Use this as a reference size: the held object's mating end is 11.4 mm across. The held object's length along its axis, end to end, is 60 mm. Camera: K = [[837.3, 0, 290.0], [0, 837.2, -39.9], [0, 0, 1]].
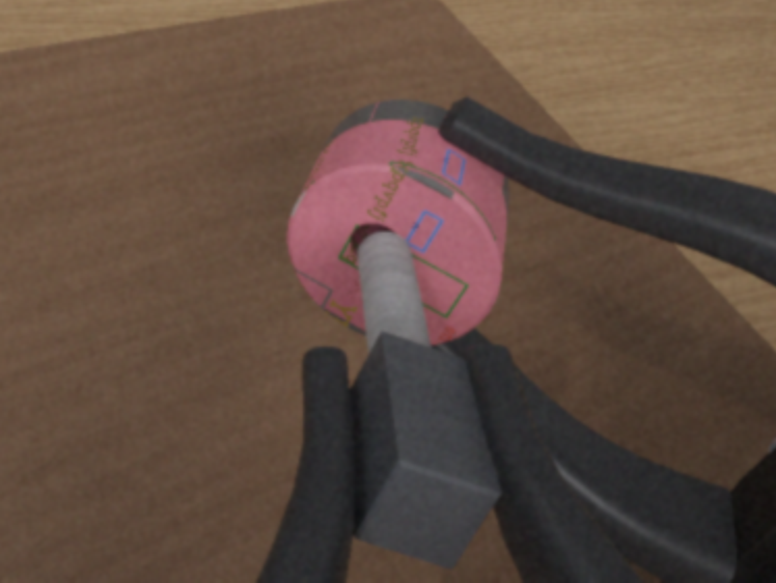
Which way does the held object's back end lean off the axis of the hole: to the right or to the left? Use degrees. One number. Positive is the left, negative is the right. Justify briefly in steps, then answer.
Tip at [384, 255]
50 mm back along its center line: [417, 461]
If it were straight, that would be at [322, 458]
The difference has a component of 92.1 px to the right
At about 6.66 px/mm, that's 92.1 / 6.66 = 13.8 mm
Its back end leans asin(13.8 / 50) = 16° that way, so its tip points to the left
=> -16

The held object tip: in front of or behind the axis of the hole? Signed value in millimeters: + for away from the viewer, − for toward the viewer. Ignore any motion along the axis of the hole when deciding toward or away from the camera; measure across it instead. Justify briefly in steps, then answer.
Tip at [384, 255], hole at [376, 245]
Gap along the axis ≈ 4.8 mm
Pushed straight in, it lands at [388, 241]
Its miss has a component of 8.8 px toward the viewer
Scale that way ≈ 3.7 px/mm
Offset = 8.8 / 3.7 = 2.4 mm
=> -2.4

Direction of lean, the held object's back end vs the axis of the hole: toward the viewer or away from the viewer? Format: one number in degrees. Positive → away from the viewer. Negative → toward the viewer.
-6
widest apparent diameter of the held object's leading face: 54 px
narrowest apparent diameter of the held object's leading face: 45 px
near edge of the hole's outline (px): [383, 224]
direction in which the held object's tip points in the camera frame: [0.00, -0.30, 0.95]
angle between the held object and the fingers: 0°
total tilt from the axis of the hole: 17°
